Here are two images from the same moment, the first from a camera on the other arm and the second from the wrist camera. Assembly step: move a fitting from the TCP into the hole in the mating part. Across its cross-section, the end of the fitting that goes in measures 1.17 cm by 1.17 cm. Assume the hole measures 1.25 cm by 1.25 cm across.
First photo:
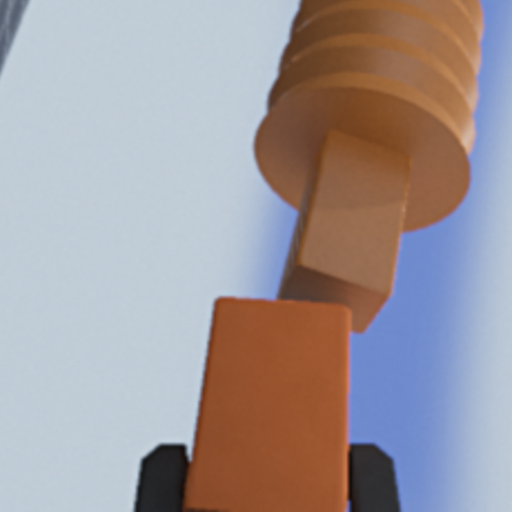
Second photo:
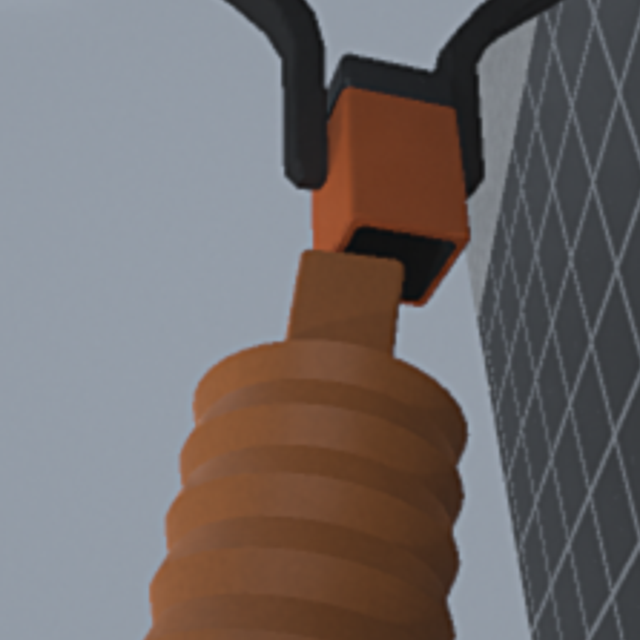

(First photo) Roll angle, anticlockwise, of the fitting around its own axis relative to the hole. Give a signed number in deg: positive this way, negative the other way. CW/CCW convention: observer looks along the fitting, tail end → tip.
14

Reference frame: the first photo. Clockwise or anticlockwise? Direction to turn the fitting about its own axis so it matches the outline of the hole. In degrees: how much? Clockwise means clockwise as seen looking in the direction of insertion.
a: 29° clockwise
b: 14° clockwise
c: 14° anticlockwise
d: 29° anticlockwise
b

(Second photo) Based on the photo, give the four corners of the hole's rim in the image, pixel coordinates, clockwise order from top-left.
(357, 223), (460, 242), (419, 303), (323, 287)

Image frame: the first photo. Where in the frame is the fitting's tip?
(330, 300)

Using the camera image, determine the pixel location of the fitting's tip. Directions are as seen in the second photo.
(348, 285)

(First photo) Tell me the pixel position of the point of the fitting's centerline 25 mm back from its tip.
(364, 135)

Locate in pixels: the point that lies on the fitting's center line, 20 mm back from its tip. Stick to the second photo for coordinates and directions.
(326, 431)

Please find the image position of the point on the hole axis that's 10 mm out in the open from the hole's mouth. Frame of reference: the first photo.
(289, 250)

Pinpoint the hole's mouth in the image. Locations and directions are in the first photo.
(282, 330)

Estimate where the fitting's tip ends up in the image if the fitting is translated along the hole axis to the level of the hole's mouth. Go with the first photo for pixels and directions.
(329, 333)

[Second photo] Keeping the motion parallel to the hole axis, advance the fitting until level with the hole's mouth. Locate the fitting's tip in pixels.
(347, 258)

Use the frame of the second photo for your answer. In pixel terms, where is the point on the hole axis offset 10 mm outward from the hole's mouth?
(395, 335)

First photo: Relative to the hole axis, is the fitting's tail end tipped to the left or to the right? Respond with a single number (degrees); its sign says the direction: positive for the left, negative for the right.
-9

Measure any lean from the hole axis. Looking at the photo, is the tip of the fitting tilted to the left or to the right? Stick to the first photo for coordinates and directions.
To the left.

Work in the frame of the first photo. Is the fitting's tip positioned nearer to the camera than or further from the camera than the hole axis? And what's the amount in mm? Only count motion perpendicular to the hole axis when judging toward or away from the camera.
0 mm

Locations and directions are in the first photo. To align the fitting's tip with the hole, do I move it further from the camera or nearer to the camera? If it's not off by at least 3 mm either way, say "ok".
ok

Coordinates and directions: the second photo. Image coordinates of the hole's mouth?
(390, 265)

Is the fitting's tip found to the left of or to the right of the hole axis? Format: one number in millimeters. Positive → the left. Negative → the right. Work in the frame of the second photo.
5

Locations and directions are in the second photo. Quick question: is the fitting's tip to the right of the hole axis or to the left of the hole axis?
left

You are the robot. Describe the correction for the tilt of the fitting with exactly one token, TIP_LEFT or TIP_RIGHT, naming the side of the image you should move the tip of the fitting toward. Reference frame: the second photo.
TIP_LEFT

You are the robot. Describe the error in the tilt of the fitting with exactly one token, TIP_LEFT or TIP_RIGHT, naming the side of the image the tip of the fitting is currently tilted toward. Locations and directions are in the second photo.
TIP_RIGHT
